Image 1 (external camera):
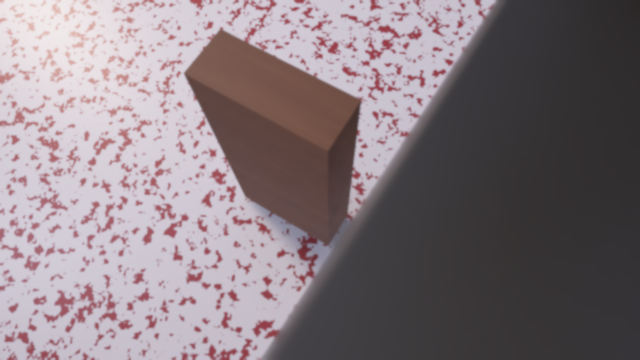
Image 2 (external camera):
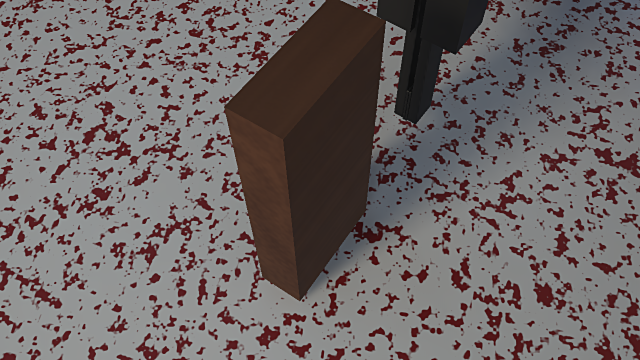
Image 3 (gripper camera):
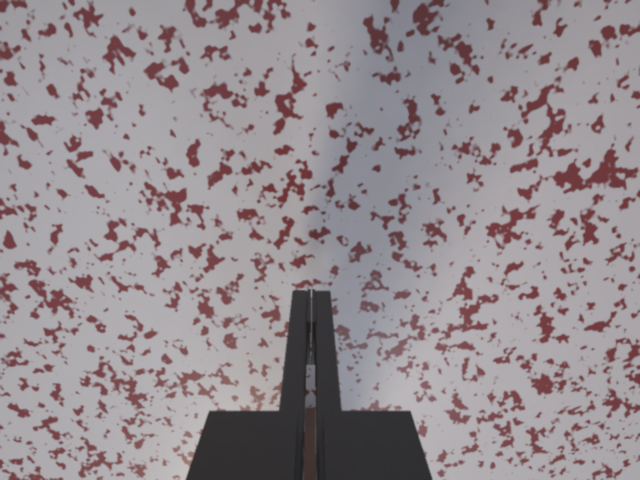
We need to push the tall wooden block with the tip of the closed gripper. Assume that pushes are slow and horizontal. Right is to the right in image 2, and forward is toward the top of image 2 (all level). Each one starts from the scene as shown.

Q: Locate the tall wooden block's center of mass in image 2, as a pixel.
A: [313, 172]

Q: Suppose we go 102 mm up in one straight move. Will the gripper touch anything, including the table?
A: No.

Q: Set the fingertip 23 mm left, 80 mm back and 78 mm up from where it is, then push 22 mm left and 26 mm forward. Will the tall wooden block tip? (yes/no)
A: yes
